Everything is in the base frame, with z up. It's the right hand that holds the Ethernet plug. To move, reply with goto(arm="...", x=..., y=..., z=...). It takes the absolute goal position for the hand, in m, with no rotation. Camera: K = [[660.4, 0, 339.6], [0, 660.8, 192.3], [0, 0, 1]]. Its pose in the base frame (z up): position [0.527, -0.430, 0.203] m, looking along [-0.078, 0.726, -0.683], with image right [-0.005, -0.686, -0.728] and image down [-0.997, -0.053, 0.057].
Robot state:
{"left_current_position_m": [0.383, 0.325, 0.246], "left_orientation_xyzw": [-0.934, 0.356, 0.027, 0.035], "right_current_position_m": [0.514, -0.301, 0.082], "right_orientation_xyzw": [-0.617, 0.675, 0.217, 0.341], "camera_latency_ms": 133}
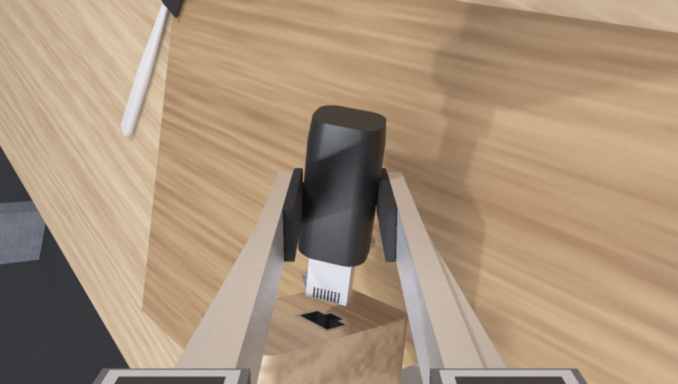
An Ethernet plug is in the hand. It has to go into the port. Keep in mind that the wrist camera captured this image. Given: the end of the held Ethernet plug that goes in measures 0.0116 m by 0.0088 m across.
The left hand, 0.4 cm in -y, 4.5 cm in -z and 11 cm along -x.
goto(arm="left", x=0.273, y=0.321, z=0.201)

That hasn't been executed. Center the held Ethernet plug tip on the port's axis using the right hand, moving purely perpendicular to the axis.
goto(arm="right", x=0.514, y=-0.300, z=0.083)
